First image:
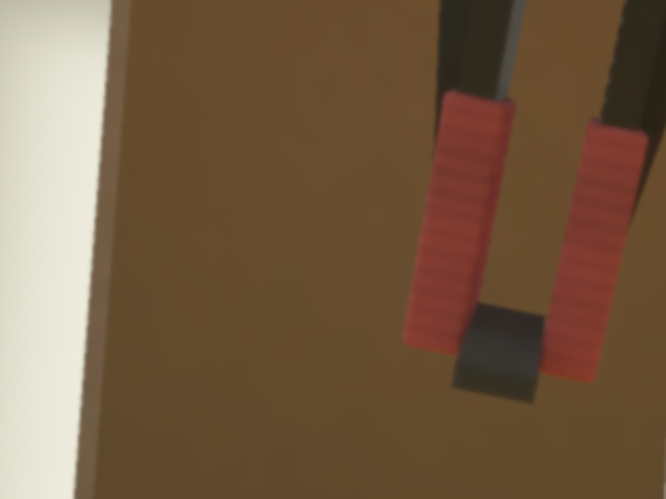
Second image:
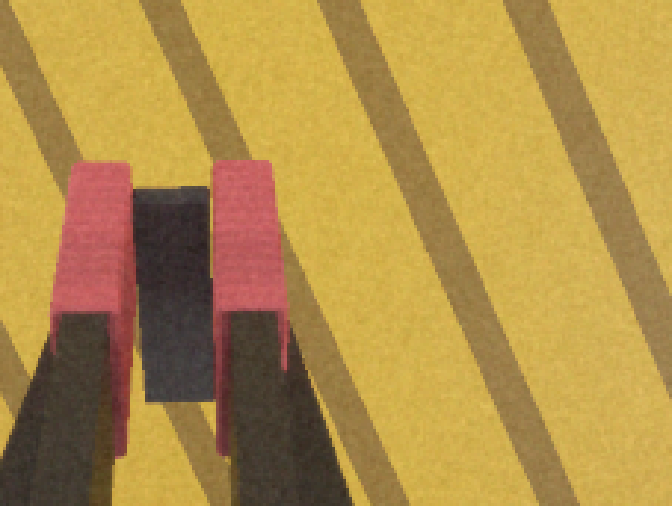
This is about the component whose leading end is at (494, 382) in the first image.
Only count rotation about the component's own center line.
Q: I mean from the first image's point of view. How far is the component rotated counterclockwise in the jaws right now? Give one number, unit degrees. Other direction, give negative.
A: 0
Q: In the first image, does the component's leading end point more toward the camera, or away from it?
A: Toward
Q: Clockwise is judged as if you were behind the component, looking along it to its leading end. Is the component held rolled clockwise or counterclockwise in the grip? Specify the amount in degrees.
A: 0 degrees
